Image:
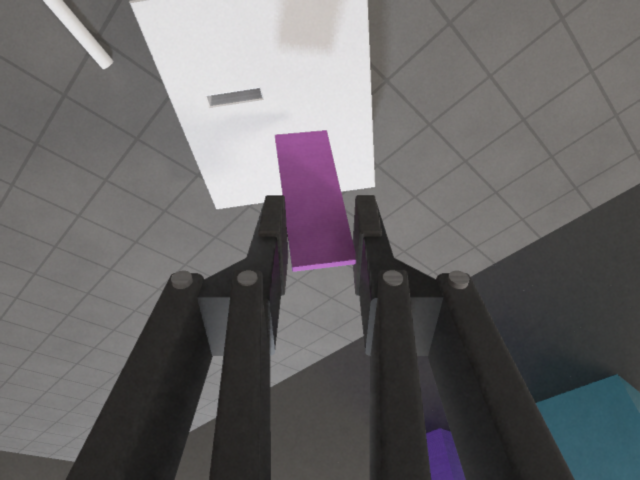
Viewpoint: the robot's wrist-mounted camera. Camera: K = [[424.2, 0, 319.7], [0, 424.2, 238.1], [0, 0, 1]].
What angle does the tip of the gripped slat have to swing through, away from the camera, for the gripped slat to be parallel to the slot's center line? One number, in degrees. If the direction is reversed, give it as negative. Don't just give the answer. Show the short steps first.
Tip at (300, 134)
50 mm back along its center line: (321, 249)
If it were straight, that would be at (307, 232)
The difference has a component of 19.0 px further from the camera
At about 2.33 px/mm, that's 19.0 / 2.33 = 8.2 mm
Its tail end leans asin(8.2 / 50) = 9° that way, so its tip points nearer to the camera
So: 9

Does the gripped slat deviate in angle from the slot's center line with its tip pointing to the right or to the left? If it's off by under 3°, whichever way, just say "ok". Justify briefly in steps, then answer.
Tip at (300, 134)
50 mm back along its center line: (321, 249)
If it were straight, that would be at (307, 232)
The difference has a component of 17.3 px to the right
At about 3.35 px/mm, that's 17.3 / 3.35 = 5.2 mm
Its tail end leans asin(5.2 / 50) = 6° that way, so its tip points to the left
So: Left

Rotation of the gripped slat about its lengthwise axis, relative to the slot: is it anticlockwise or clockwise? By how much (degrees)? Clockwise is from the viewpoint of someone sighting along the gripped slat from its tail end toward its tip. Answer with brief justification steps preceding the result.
Across its tip, its midline runs from (274, 137) to (326, 132)
Matched to the slot, that would run from (275, 139) to (326, 129)
So it's rolled about 7° clockwise
So: 7° clockwise

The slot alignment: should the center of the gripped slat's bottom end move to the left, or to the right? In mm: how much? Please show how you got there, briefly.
Tip at (300, 134), slot at (234, 97)
Gap along the axis ≈ 17.1 mm
Pushed straight in, it lands at (299, 110)
Its miss has a component of 65.1 px to the right
Scale that way ≈ 2.6 px/mm
Offset = 65.1 / 2.6 = 25.0 mm
So: 25.0 mm left

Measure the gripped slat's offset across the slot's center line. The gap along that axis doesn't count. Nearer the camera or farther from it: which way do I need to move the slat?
Nearer the camera.

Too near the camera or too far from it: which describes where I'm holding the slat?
Too far from it.
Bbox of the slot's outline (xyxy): [206, 88, 262, 106]
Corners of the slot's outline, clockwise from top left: (206, 96), (259, 88), (262, 98), (209, 106)
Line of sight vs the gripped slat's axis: 43°
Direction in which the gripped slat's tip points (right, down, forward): [-0.15, -0.83, 0.54]
